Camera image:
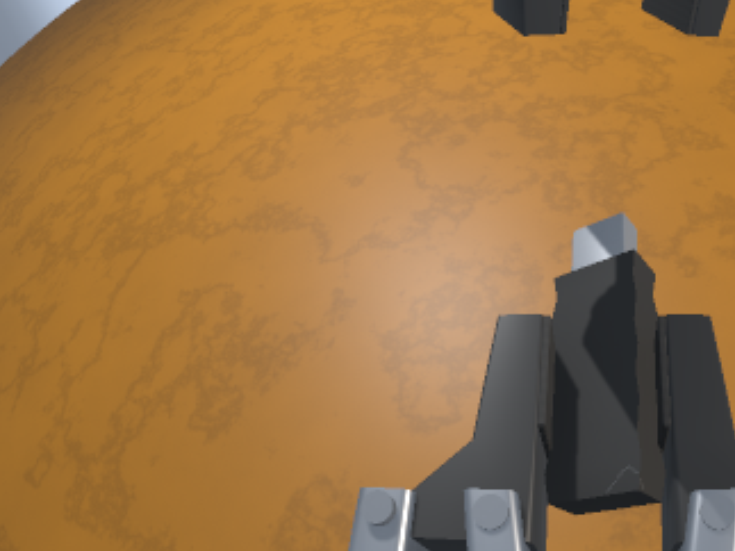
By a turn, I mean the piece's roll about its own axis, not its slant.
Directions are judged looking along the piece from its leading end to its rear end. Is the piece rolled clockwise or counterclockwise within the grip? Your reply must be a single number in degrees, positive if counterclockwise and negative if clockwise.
-30.1
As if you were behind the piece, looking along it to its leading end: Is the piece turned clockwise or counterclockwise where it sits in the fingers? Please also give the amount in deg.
Counterclockwise, 30.1°
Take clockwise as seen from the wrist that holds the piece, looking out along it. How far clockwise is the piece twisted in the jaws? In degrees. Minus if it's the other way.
-30.1
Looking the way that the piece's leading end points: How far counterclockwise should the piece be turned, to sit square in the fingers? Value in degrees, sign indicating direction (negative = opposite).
-30.1
